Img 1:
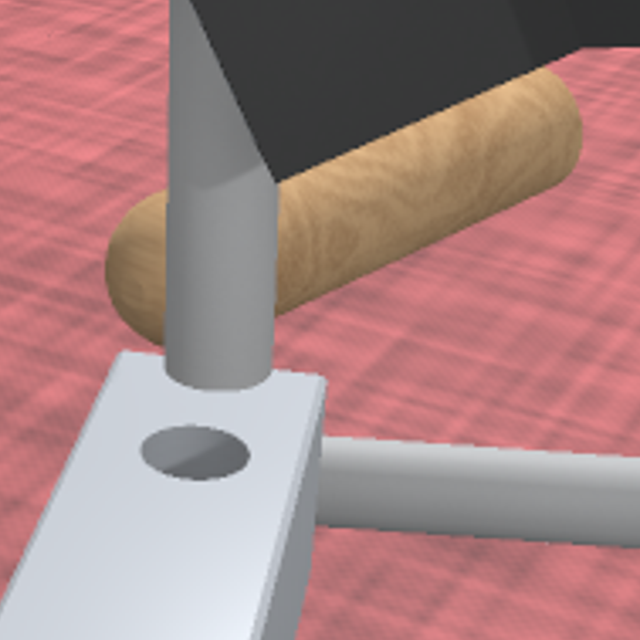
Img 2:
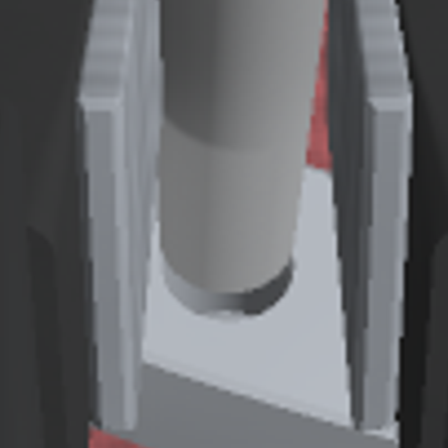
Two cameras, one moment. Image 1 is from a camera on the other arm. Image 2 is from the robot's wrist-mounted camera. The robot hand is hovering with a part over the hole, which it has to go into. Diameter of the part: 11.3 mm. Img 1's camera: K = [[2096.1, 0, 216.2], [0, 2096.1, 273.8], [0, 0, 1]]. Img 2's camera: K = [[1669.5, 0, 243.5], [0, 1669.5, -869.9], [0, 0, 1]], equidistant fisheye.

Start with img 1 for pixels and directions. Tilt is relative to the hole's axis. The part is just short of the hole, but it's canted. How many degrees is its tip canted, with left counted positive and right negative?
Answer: -2°
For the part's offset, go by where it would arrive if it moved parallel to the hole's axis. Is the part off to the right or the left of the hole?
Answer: It's off to the right.
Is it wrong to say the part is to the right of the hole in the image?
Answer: No
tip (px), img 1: [218, 367]
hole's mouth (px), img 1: [195, 452]
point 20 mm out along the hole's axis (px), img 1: [205, 281]
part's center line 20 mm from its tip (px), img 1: [223, 188]
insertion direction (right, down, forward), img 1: [-0.06, 0.91, 0.42]
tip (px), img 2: [226, 236]
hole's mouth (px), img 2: [227, 264]
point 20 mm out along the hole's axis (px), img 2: [230, 166]
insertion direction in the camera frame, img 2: [-0.02, 0.89, 0.45]
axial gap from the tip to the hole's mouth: 10.2 mm
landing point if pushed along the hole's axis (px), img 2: [225, 282]
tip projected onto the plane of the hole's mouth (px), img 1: [212, 452]
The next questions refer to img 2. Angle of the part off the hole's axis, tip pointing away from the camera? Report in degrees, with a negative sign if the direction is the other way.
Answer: -2
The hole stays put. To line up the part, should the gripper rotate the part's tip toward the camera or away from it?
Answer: Rotate the tip 2° away from the camera.
